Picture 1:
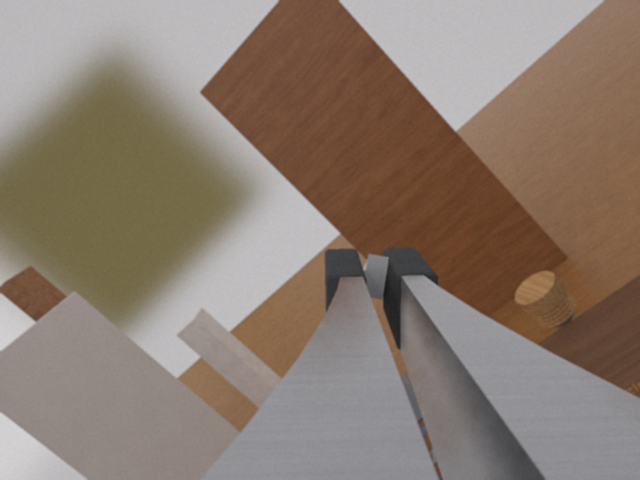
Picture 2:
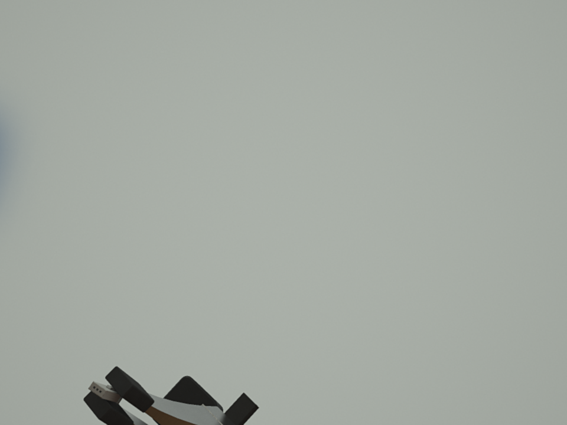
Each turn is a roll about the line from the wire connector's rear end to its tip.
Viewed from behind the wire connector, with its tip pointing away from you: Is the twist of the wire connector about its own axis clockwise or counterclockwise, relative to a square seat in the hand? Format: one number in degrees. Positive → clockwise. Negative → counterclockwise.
11
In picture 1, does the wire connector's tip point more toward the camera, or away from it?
Away
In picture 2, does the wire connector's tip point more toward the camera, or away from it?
Toward
